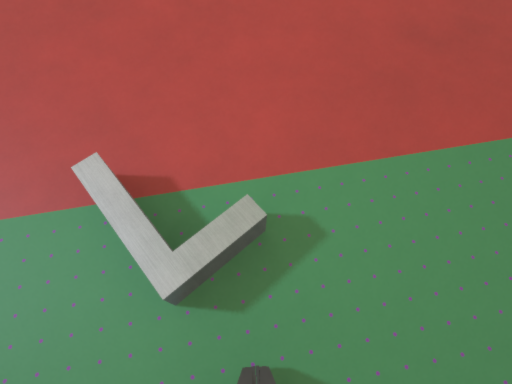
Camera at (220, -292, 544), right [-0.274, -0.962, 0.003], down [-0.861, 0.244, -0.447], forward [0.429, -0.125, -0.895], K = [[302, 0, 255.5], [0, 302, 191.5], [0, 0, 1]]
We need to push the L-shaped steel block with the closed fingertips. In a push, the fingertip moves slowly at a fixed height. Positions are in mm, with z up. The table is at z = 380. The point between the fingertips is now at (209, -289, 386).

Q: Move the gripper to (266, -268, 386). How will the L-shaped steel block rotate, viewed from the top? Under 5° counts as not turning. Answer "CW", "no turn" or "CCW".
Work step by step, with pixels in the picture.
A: The push goes from (255, 371) to (186, 263).
In the picture, it goes mostly up.
The center of mass is at (164, 230). Projected to the push's height, it's at (167, 234).
The push's line passes through the center of mass.
Pushing up, through the center of mass, slides it with almost no turn.
Answer: no turn

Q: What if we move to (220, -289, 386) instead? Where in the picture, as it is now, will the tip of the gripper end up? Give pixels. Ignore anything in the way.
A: (249, 345)
